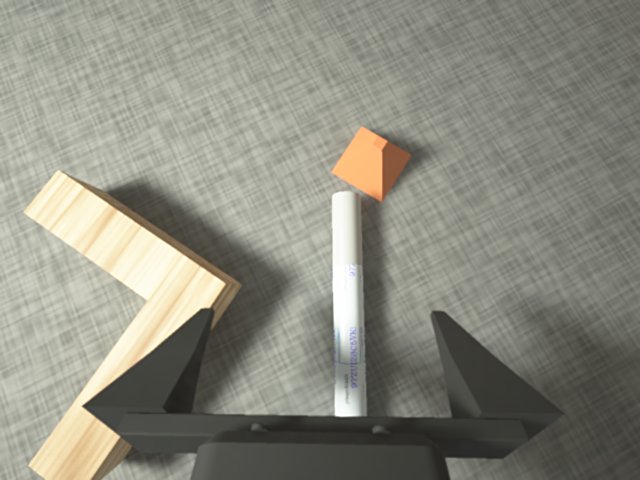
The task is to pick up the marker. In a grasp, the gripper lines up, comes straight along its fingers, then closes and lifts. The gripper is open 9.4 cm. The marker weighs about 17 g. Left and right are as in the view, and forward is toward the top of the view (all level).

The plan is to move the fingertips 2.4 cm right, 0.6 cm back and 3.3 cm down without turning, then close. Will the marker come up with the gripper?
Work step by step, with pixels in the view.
Open fingertips: [279, 318] and [455, 320]
Their height above the table: 0.9 cm
Way in: clear.
The fingers overlap it by 1.4 cm from their tips.
Width at the pads: 1.5 cm
Once gripped, the pads press on it head-on.
Weight: about 17 g
Center of mass: [349, 321]
The pads can hold that.
Answer: Yes.
